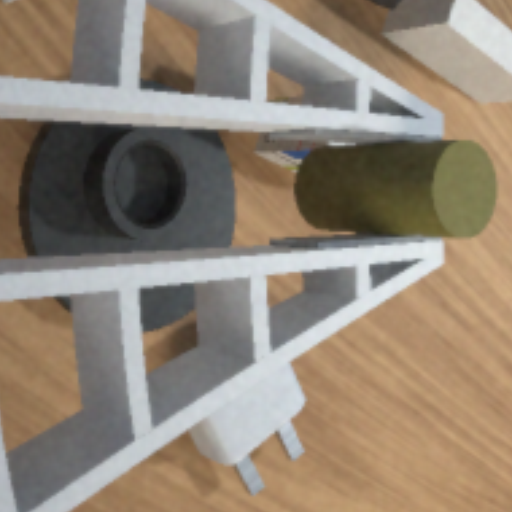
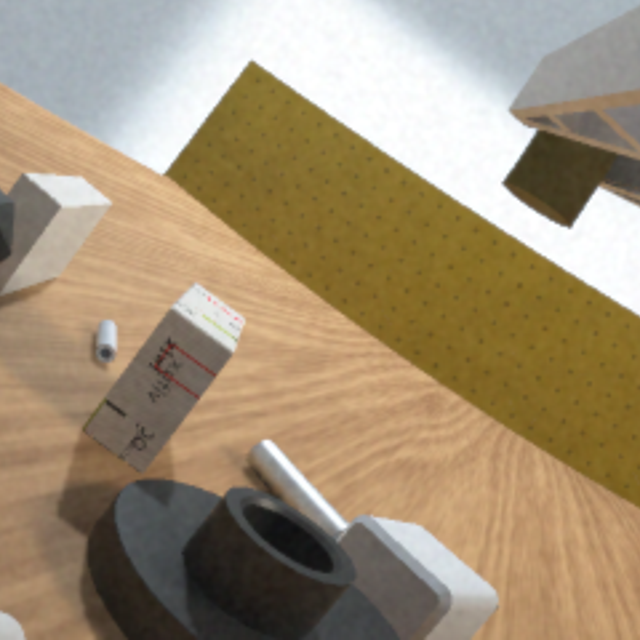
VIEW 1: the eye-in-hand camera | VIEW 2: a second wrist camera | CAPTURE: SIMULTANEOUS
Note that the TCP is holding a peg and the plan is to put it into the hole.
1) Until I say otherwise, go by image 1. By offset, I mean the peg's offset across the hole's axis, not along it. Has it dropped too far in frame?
Yes
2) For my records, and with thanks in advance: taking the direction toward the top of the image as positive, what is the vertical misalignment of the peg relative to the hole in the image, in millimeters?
-1.1 mm
